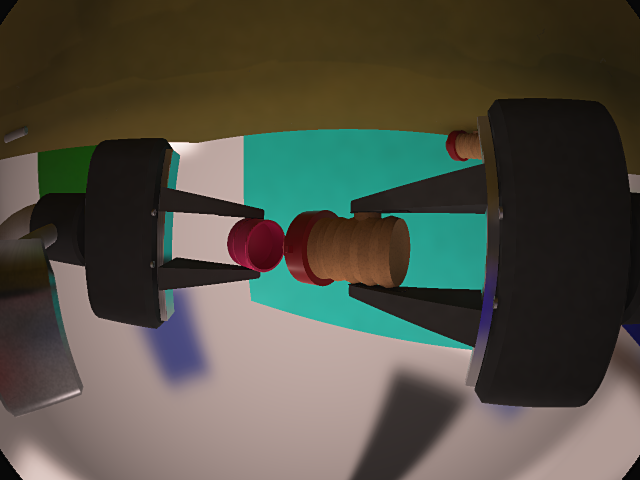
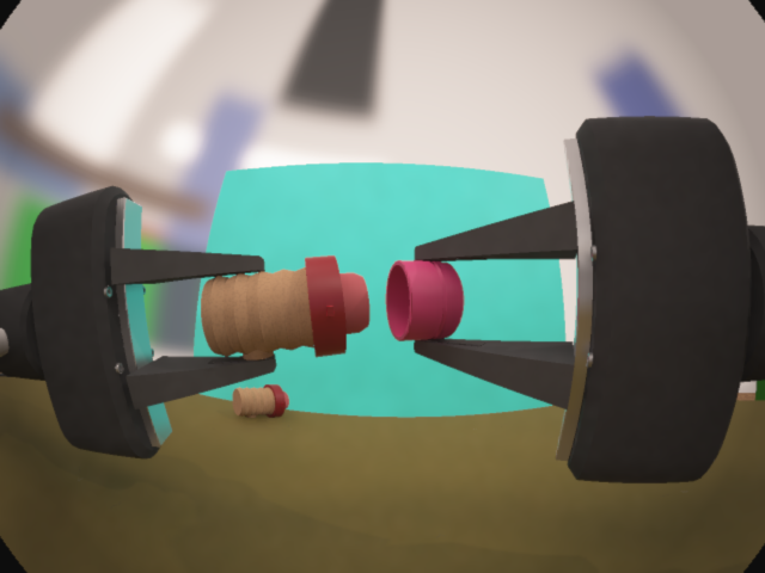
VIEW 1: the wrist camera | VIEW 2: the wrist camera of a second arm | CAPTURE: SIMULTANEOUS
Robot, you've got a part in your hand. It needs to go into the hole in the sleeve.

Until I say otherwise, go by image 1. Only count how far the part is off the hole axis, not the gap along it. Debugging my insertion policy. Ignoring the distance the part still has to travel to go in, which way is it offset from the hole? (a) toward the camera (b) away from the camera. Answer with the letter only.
b
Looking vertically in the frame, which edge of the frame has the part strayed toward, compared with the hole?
The top edge
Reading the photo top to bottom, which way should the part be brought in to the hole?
Toward the bottom
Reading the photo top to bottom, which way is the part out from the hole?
Toward the top
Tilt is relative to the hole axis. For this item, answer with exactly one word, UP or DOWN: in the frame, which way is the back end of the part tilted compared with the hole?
UP
